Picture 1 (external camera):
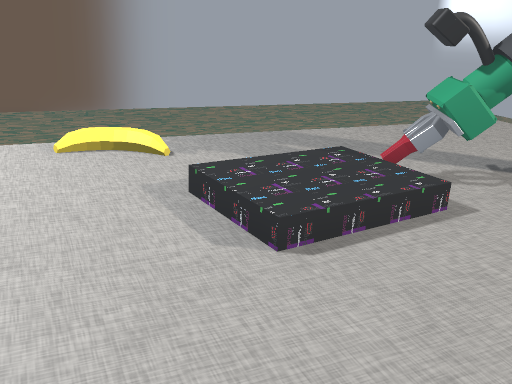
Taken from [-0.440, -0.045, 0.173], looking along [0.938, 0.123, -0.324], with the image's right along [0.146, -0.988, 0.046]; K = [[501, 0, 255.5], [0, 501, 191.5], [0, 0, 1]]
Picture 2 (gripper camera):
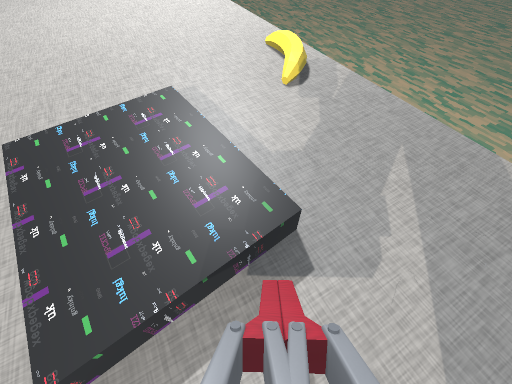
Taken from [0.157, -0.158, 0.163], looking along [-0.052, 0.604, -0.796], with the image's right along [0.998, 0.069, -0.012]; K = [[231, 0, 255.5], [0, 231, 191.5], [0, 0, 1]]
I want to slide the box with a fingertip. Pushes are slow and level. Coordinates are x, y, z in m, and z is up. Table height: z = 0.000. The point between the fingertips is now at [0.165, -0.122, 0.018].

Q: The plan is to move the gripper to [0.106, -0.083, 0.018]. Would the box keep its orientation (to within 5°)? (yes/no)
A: yes

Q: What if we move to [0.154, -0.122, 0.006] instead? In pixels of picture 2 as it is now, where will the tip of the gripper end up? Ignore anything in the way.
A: [259, 296]

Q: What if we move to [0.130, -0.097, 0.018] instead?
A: [225, 249]

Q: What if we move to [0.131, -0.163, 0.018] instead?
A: [207, 376]

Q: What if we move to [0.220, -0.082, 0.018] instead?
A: [359, 236]

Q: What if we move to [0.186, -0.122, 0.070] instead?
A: [335, 263]
